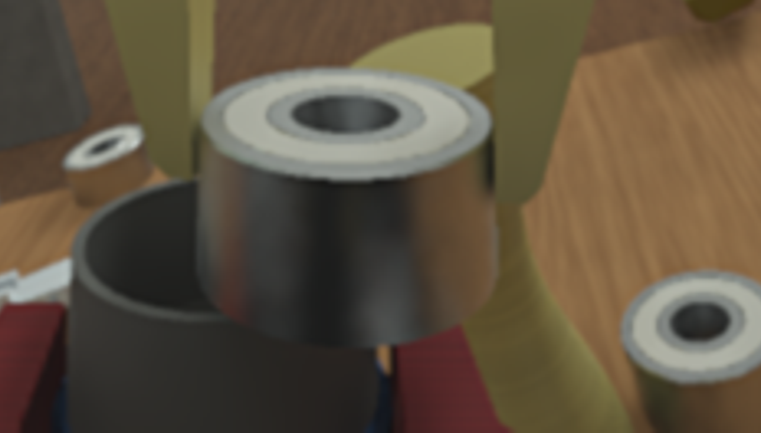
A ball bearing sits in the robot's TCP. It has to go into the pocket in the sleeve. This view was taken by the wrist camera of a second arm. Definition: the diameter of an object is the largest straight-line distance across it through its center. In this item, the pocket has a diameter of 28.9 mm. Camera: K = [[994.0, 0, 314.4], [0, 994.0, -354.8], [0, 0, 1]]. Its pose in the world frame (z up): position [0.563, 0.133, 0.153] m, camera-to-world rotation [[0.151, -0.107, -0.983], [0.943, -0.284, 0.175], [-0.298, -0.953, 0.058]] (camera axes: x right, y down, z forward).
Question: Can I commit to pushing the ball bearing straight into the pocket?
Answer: No. Move the ball bearing 12.0 mm left and 8.9 mm farther from the camera. Then guide it straight in.
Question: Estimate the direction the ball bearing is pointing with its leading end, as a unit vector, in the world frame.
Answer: [0.00, -0.30, -0.95]
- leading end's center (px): (346, 260)
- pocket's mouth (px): (225, 236)
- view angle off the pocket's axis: 66°
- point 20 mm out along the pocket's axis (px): (227, 36)
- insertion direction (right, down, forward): [0.00, 0.99, -0.11]
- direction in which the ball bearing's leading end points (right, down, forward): [0.00, 0.99, -0.11]
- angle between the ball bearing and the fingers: 0°
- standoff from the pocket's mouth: 1.7 mm
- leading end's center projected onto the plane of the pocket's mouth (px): (346, 279)
